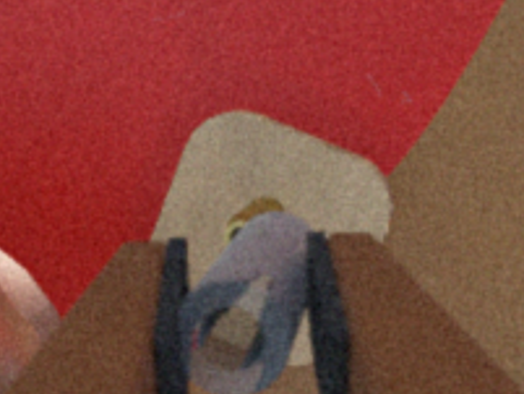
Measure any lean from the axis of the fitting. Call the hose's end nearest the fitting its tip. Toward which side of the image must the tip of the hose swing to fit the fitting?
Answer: Right
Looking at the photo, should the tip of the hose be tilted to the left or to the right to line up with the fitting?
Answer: To the right.
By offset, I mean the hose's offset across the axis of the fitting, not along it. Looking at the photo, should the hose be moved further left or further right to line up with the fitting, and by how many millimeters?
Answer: Further left, 5.8 mm
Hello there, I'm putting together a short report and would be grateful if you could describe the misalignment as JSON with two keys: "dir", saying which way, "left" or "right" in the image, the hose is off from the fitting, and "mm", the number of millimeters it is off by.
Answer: {"dir": "right", "mm": 5.8}
